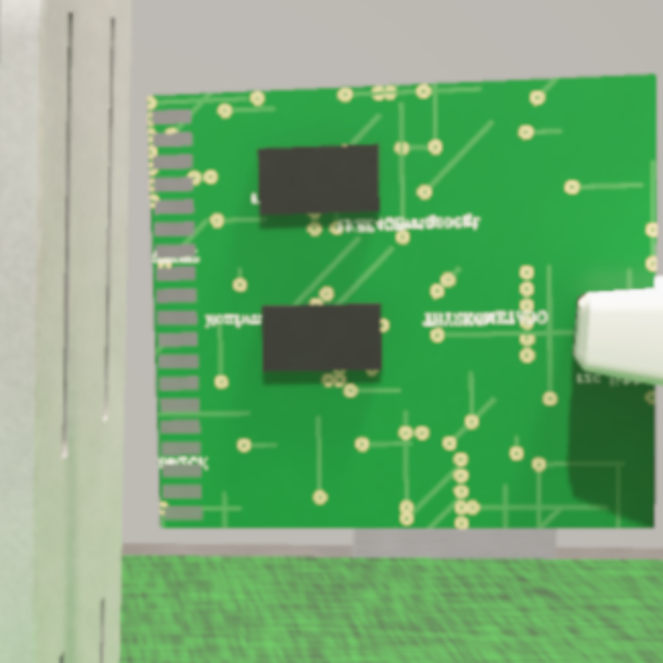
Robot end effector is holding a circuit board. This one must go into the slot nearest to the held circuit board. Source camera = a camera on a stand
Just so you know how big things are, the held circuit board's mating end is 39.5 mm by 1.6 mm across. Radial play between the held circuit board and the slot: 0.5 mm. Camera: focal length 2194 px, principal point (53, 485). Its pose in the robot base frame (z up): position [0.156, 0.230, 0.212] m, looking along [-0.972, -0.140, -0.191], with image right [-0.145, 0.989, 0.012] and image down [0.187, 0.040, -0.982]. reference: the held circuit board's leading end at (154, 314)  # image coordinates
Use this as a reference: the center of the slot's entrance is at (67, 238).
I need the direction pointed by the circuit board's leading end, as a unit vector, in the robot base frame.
[-0.06, -1.00, -0.06]

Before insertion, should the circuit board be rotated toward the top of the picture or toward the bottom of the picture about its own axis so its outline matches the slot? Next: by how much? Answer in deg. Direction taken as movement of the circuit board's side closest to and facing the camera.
Down, 2°

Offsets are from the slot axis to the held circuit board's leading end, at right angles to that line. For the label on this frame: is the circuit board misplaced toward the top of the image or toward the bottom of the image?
Bottom

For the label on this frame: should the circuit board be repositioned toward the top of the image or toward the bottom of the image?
Top

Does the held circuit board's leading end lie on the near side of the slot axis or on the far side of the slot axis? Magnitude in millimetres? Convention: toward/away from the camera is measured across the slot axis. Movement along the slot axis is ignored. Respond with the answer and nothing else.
Far side, 0.9 mm

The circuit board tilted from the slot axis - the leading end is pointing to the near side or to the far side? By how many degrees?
Far side, 1°

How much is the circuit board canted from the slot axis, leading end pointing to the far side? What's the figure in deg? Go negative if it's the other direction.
+1

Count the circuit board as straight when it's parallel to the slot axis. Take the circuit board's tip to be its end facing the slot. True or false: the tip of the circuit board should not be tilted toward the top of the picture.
False

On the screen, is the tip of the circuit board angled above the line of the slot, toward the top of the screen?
No

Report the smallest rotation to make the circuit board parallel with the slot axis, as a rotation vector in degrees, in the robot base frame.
[-3, 0, 1]

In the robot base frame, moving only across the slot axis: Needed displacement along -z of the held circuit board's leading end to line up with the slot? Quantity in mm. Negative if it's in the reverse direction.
-6.7

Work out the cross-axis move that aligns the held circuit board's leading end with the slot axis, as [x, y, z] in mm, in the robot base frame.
[0.3, 0.0, 6.7]
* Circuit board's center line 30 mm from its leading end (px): (489, 307)
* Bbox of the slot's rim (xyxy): [62, 11, 73, 459]
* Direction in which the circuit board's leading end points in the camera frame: [-0.98, 0.00, 0.21]
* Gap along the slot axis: 8.1 mm
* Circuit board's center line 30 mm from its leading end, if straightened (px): (488, 326)
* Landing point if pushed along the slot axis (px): (67, 311)
